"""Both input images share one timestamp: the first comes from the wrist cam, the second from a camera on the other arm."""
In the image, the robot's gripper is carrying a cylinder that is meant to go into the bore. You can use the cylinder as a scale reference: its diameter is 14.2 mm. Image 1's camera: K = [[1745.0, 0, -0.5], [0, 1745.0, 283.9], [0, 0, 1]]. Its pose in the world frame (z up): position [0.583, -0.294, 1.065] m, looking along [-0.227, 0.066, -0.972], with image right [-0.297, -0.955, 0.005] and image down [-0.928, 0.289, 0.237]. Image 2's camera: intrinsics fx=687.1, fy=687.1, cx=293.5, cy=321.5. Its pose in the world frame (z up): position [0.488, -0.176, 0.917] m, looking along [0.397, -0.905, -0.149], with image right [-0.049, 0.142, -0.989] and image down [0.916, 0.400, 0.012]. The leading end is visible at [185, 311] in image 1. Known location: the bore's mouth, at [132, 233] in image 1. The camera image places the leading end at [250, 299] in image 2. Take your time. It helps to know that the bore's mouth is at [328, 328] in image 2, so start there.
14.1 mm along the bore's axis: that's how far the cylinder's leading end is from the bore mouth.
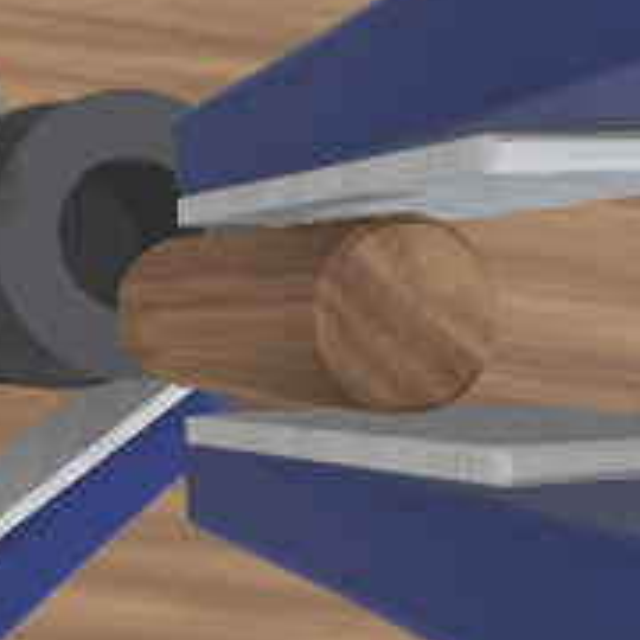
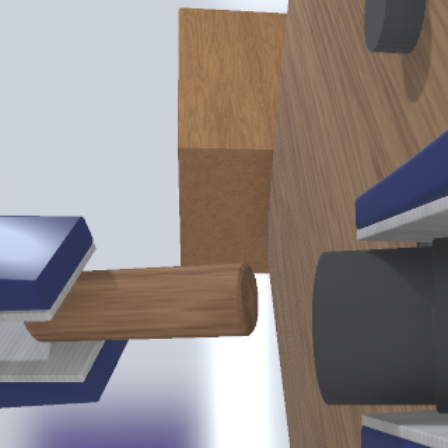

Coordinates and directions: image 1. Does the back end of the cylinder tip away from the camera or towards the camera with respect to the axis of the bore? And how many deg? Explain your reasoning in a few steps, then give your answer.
If it were straight, the cylinder would be seen about 22° from end-on
It's seen about 20° from end-on
Its back end leans 22 - 20 = 2° towards the camera, so its leading end points away from the camera
So: 2° towards
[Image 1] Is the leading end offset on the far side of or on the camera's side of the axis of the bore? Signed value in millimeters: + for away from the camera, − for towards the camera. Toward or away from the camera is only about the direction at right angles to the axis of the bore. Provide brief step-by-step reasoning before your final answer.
Image 1: leading end at [185, 311], bore at [132, 233]
Image 2: leading end at [250, 299], bore at [328, 328]
Let g be the gap along the axis, d the offset away from image 1's camera, and s the offset downward in image 1
s ≈ 8.2 mm
In image 1 it looks 3.7 mm out along the axis: 0.36 g + 0.93 d - 0.06 s = 3.7
In image 2 it looks 14.9 mm out along the axis: 0.98 g - 0.15 d + 0.11 s = 14.9
Solving: g = 14.1 mm, d = -1.0 mm
So: -1.0
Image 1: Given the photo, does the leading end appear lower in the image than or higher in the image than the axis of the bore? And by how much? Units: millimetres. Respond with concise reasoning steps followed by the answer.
Leading end at [185, 311], bore at [132, 233]
Gap along the axis ≈ 14.1 mm
Pushed straight in, it lands at [132, 314]
Its miss has a component of 80.4 px down in the image
Scale that way ≈ 9.77 px/mm
Offset = 80.4 / 9.77 = 8.2 mm
So: 8.2 mm lower
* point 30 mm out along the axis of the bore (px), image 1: [255, 212]
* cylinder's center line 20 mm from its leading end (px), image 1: [269, 312]
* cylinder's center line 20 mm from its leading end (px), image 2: [153, 303]
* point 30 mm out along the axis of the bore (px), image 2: [185, 331]
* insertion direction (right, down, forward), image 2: [0.97, -0.03, -0.24]
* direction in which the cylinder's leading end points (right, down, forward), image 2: [0.98, -0.03, -0.20]
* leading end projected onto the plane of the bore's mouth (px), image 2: [321, 296]
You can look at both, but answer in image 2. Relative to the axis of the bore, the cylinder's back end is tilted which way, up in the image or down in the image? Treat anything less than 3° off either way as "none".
none
